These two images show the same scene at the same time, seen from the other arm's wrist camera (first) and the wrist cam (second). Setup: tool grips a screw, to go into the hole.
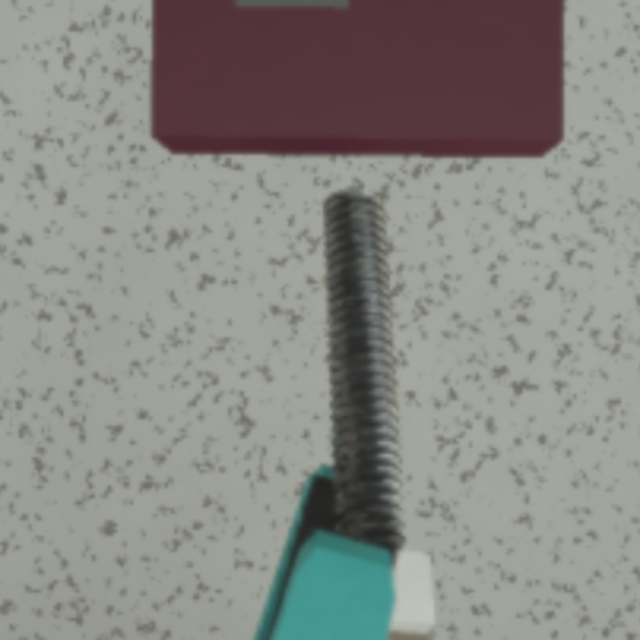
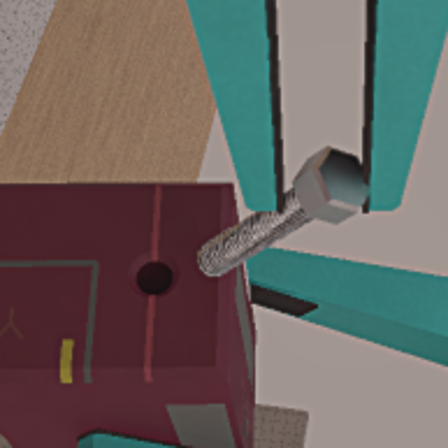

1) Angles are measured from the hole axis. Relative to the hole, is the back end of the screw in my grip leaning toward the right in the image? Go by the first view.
Yes

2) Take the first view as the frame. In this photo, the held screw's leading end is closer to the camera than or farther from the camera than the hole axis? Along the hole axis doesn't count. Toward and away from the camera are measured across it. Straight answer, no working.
closer

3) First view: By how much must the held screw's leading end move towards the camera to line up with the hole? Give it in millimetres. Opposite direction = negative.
-6.9

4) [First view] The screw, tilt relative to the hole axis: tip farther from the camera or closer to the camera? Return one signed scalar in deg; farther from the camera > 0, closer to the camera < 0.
35

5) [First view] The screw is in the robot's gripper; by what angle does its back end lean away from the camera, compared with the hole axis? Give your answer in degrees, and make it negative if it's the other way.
-35

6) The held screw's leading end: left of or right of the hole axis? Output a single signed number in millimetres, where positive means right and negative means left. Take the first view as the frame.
-0.4

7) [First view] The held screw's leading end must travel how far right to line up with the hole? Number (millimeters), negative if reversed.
0.4
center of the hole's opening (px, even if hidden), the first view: [359, 145]
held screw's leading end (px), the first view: [353, 201]
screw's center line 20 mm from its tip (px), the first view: [369, 526]
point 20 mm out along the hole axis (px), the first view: [356, 445]
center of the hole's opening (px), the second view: [153, 274]
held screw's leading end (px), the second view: [211, 260]
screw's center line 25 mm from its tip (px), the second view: [338, 181]
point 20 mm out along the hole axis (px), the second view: [125, 190]
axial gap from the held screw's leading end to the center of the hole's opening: 2.9 mm
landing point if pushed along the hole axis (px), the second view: [213, 271]
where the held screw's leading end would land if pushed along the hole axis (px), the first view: [354, 155]
